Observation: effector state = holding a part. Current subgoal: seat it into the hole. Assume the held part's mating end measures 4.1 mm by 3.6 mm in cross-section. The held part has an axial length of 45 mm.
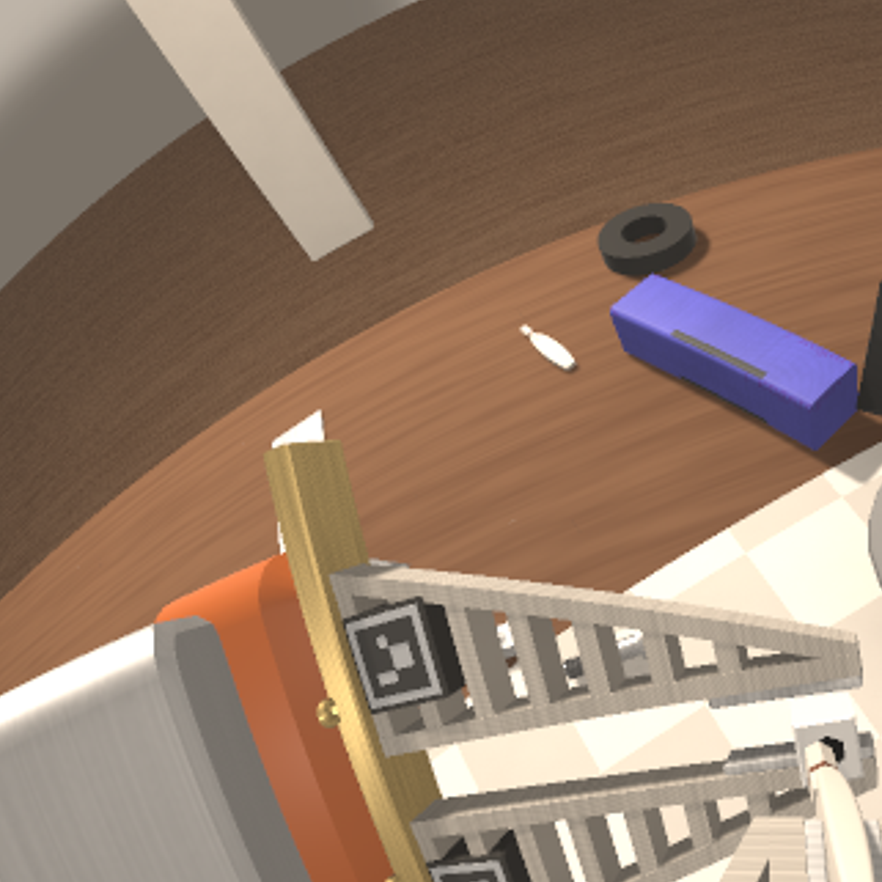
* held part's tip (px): [818, 755]
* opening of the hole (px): [828, 752]
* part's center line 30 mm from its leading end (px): [842, 858]
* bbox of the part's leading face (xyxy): [804, 741, 831, 769]
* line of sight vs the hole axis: 21 deg
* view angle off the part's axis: 20 deg
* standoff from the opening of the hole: 0.2 mm
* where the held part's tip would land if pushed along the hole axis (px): [818, 754]
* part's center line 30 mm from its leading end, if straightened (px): [833, 866]

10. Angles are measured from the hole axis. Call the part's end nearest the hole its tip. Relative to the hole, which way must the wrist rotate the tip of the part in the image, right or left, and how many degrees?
Right, 2 degrees

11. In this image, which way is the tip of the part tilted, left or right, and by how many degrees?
Left, 2 degrees

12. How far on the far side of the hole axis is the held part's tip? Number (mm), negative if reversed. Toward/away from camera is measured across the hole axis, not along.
+0.1

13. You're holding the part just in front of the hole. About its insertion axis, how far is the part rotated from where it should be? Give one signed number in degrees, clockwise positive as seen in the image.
+12°

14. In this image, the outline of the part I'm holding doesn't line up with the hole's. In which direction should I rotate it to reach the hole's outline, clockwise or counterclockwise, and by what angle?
Counterclockwise, 12°.
